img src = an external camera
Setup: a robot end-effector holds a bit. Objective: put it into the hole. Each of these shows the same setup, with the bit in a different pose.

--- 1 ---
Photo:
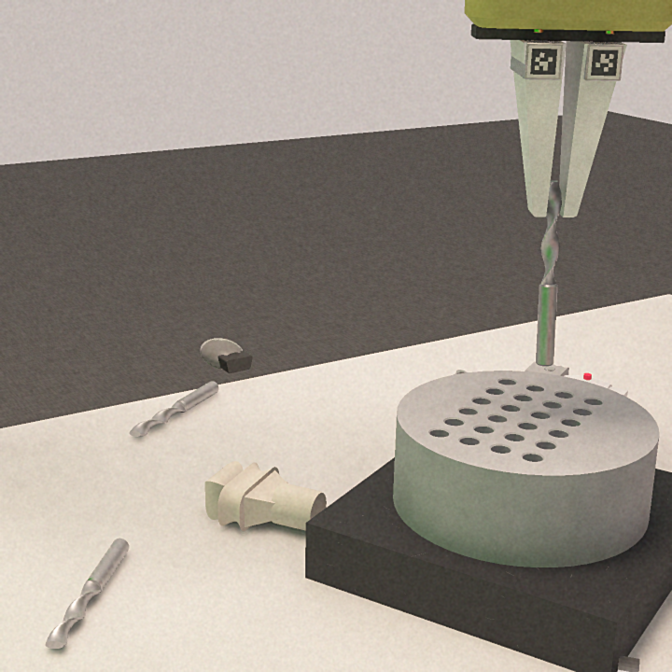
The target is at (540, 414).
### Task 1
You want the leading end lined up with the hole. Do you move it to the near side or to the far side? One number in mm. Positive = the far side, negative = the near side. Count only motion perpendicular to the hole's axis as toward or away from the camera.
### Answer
0
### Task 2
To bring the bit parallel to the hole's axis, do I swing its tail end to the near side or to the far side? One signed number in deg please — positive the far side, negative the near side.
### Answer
-6
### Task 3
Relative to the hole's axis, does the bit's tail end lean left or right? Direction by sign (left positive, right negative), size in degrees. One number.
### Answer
2
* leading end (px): (544, 364)
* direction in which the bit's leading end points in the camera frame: [-0.01, 0.97, 0.22]

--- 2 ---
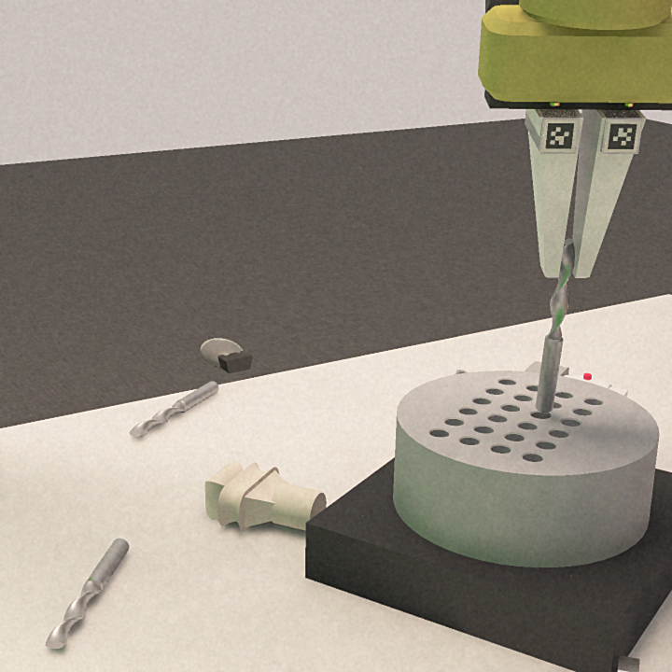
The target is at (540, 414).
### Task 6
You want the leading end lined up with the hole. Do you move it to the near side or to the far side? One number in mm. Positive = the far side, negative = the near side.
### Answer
0
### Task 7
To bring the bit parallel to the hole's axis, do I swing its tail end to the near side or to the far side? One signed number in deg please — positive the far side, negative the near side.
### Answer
6
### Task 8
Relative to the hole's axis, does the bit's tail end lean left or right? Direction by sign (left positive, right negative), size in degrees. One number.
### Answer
-3
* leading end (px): (543, 409)
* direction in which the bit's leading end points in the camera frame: [-0.05, 0.89, 0.44]

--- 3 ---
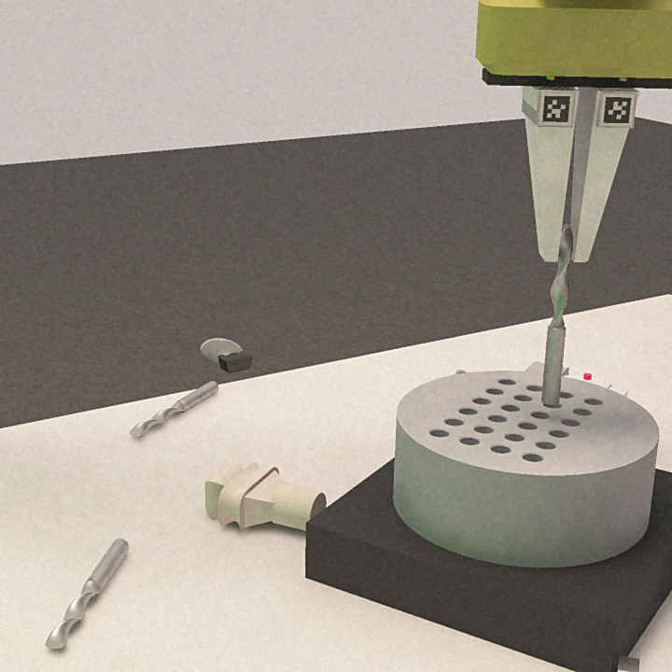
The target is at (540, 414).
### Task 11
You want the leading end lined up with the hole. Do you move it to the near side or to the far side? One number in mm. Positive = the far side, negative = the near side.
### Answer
3
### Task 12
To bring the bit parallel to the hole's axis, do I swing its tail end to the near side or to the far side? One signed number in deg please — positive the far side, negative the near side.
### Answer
0
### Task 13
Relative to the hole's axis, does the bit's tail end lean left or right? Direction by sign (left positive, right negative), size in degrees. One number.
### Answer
0
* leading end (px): (550, 402)
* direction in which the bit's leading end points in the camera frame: [-0.02, 0.94, 0.34]

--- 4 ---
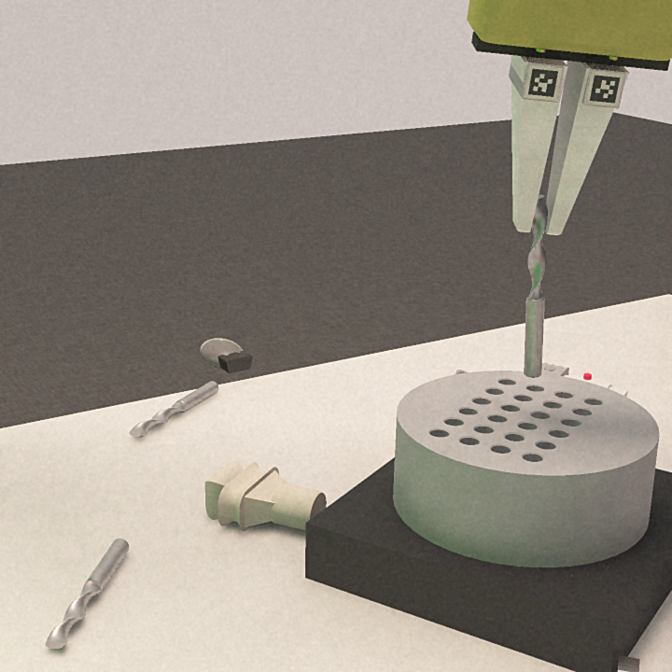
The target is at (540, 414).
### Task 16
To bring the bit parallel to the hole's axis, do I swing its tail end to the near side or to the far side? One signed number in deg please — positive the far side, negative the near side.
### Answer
0
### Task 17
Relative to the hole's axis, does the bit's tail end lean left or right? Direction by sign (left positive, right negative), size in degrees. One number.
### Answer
2
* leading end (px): (532, 375)
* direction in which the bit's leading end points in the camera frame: [0.02, 0.94, 0.34]

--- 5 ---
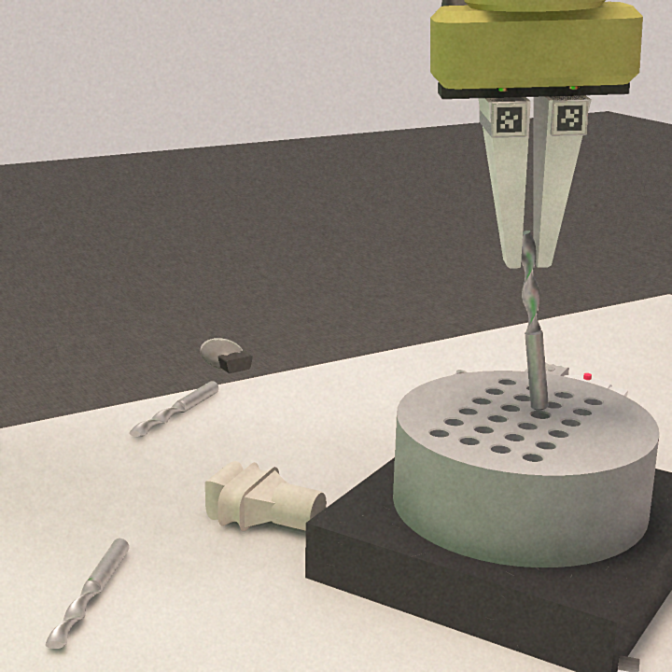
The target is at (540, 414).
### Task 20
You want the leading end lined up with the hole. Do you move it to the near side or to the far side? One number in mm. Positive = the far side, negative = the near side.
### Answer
-2
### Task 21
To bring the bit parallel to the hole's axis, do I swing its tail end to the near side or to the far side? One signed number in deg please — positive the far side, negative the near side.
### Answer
-1
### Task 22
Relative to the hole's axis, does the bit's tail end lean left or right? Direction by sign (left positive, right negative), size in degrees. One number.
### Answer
9
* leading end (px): (539, 407)
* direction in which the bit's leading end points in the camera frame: [0.12, 0.95, 0.28]

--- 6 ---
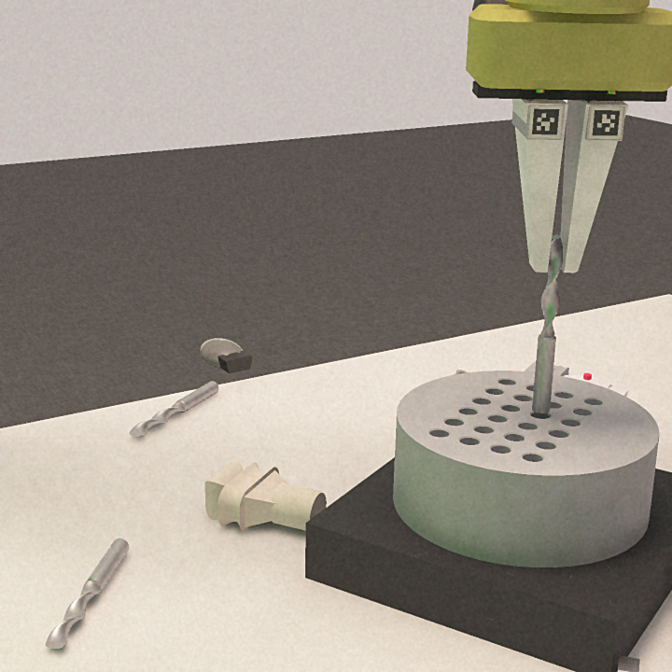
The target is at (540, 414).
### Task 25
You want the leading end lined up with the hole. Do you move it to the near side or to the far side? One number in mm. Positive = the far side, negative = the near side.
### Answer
0
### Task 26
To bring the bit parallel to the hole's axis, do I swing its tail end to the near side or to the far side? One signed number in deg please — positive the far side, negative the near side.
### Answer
0
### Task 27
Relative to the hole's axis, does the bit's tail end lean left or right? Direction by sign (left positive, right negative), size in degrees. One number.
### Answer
0
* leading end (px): (540, 411)
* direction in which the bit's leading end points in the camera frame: [-0.02, 0.94, 0.34]

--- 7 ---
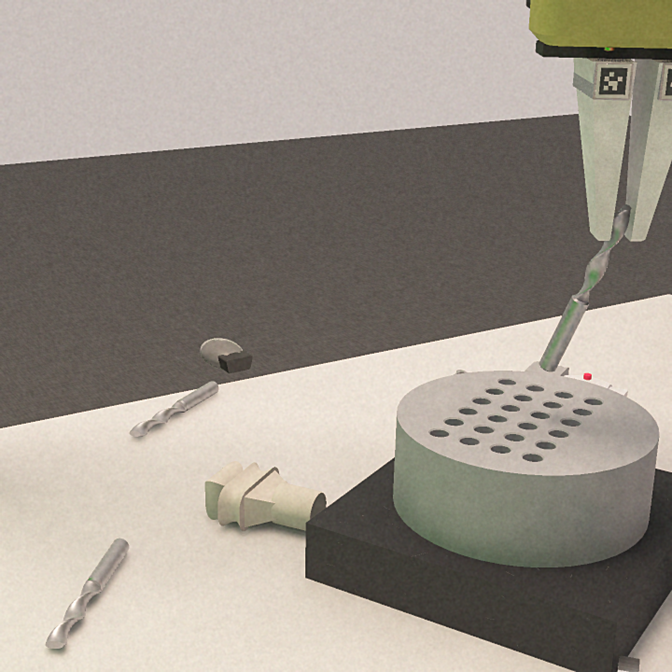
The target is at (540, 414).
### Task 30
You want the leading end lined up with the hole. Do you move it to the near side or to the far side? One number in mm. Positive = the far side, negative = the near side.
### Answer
4
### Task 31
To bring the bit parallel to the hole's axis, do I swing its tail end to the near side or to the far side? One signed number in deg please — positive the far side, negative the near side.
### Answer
6
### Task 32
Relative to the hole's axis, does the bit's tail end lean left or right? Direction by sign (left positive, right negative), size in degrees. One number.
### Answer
-19
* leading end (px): (546, 367)
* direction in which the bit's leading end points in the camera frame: [-0.32, 0.82, 0.47]

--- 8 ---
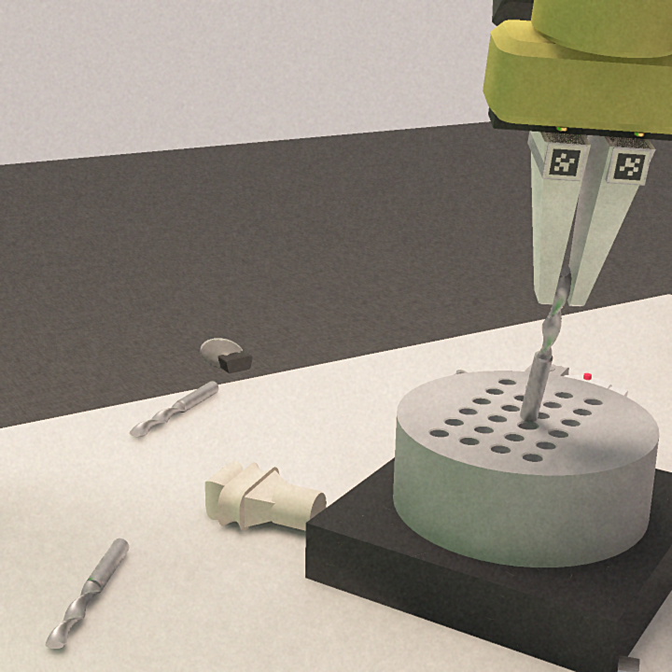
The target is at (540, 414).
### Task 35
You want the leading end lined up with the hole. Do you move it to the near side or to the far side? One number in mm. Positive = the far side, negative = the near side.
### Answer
8
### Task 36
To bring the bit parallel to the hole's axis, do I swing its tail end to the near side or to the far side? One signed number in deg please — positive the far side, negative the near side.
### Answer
19
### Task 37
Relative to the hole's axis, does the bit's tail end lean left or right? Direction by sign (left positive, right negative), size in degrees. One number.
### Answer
-7
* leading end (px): (528, 417)
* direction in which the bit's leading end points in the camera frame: [-0.08, 0.77, 0.64]
